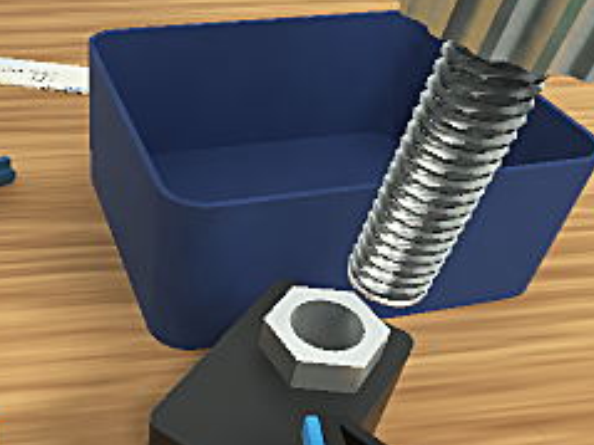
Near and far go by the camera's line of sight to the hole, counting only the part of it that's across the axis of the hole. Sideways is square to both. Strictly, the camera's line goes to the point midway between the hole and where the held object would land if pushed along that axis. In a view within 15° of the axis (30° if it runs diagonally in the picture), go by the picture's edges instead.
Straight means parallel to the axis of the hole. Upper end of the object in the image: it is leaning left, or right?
right

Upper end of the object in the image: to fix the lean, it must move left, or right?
left

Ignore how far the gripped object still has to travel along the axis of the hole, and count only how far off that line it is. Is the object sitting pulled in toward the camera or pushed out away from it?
Pulled in toward the camera, 6 mm.

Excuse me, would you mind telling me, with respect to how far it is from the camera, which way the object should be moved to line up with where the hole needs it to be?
Farther from the camera

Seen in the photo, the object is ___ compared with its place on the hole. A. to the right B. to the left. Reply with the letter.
A

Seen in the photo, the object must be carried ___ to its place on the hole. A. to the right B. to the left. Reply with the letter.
B
